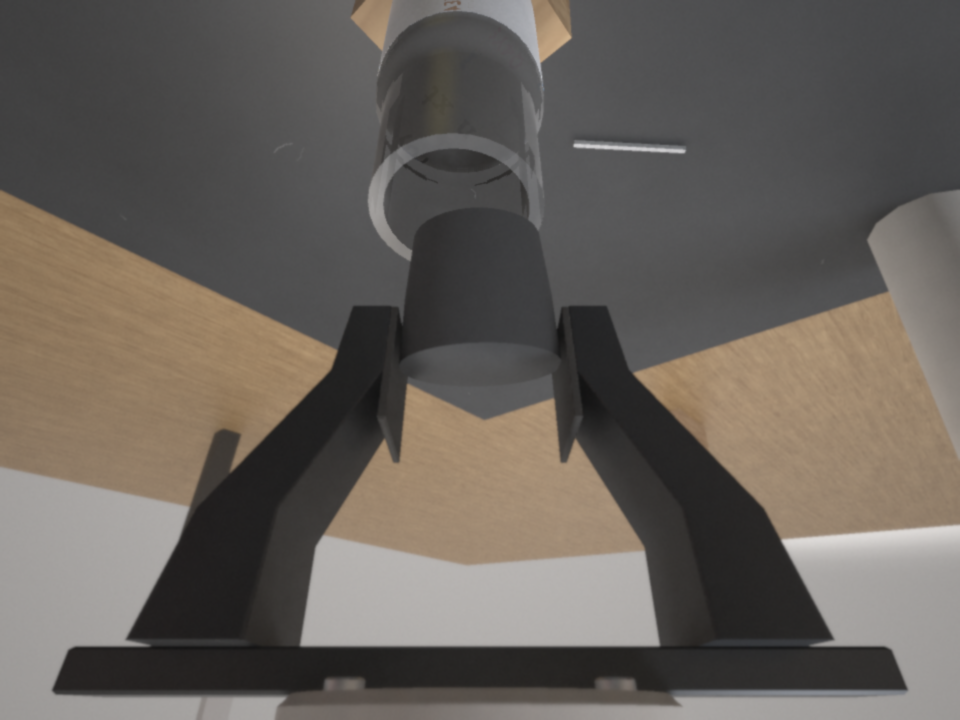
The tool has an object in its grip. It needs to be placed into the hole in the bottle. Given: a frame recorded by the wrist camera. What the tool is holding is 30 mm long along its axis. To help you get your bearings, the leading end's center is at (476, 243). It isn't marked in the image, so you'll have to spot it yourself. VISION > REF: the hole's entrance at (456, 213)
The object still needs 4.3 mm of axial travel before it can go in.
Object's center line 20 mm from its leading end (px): (479, 323)
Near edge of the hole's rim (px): (456, 148)
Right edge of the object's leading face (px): (538, 242)
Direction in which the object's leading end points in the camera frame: [-0.03, -0.96, 0.28]
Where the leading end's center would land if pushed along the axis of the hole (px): (476, 230)

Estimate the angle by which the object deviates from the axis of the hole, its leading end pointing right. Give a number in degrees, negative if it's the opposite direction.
-2

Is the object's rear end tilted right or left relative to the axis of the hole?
Right

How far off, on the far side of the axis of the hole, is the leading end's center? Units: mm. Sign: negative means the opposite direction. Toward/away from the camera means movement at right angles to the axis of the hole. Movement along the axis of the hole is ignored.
5

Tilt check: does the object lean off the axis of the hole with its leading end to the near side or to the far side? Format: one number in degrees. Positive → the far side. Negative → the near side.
-16

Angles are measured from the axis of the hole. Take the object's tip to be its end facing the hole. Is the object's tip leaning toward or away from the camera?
It's leaning toward the camera.
